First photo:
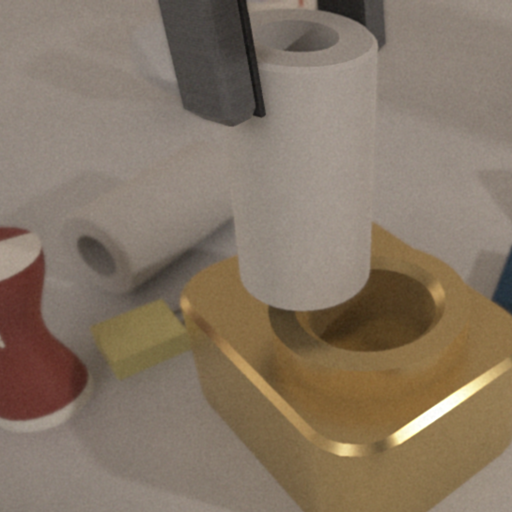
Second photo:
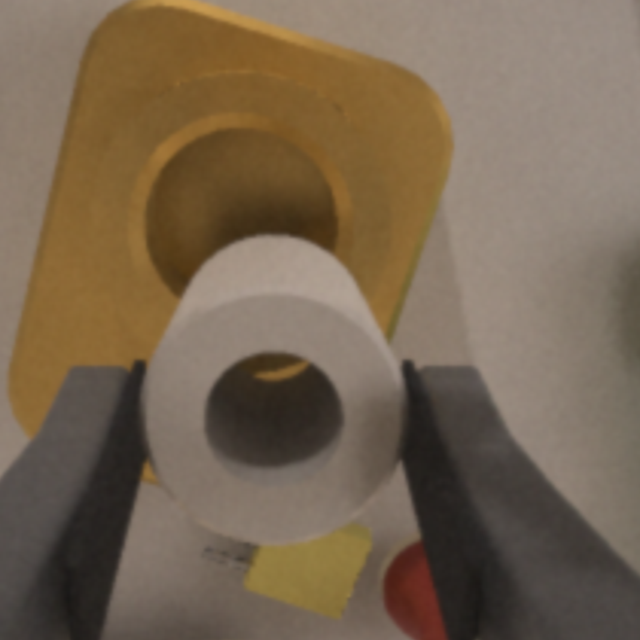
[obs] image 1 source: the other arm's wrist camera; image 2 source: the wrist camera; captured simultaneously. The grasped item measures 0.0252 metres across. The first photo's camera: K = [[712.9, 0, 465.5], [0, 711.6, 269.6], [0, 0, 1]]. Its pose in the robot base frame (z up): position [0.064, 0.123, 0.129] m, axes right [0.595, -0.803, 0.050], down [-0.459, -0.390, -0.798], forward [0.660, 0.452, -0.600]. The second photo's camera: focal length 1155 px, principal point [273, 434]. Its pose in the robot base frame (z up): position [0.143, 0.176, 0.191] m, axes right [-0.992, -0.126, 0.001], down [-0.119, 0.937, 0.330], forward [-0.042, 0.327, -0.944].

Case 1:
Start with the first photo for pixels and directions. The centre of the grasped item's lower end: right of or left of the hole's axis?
Left

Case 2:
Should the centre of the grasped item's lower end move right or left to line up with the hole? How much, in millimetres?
12.3 mm right

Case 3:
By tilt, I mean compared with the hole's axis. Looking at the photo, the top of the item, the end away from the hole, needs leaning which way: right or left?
left

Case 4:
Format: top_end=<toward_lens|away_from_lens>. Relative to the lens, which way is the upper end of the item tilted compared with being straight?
top_end=toward_lens

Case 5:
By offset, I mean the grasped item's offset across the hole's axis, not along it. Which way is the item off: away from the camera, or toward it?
away

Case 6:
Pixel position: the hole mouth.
[370, 300]

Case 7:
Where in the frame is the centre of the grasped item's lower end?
[306, 267]

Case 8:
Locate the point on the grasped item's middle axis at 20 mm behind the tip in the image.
[302, 182]

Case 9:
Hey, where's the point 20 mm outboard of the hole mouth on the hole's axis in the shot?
[367, 216]

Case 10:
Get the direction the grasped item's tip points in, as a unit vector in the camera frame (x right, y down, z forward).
[-0.11, 0.77, 0.63]

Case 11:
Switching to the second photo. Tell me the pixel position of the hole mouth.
[240, 230]

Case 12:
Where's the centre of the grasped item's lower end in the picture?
[273, 331]

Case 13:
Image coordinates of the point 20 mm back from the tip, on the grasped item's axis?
[273, 361]

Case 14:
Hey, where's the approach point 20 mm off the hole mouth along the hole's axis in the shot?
[236, 257]

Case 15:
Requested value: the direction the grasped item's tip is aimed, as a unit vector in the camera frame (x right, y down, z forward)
[0.00, -0.26, 0.97]

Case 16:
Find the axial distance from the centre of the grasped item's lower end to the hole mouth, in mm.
5.7

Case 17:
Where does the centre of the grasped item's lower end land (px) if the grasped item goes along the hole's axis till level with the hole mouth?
[273, 321]

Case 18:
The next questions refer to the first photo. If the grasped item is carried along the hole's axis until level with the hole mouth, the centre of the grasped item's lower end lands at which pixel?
[308, 290]

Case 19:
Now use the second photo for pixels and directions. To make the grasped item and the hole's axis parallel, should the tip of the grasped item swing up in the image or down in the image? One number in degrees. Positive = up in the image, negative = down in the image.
4

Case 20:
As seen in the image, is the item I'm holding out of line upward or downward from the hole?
downward
